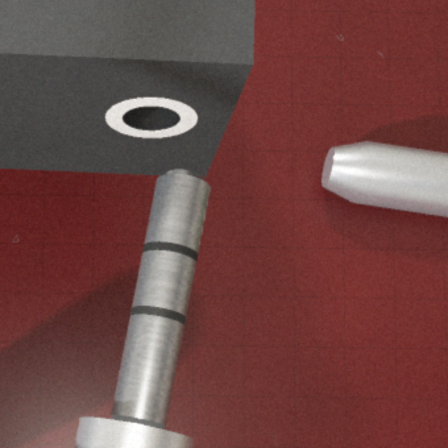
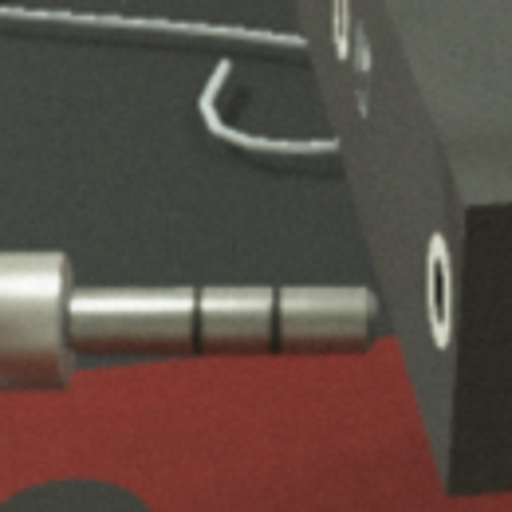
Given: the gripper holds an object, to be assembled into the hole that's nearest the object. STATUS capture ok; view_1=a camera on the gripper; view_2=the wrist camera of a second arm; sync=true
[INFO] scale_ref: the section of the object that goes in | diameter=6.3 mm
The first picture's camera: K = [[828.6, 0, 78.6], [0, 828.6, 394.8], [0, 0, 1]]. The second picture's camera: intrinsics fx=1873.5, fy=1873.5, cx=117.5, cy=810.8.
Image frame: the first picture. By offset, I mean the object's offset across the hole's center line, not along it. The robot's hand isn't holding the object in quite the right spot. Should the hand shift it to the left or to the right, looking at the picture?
It should shift it to the left.
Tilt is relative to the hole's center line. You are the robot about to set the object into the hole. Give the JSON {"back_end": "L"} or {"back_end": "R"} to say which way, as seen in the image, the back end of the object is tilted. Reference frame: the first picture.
{"back_end": "L"}
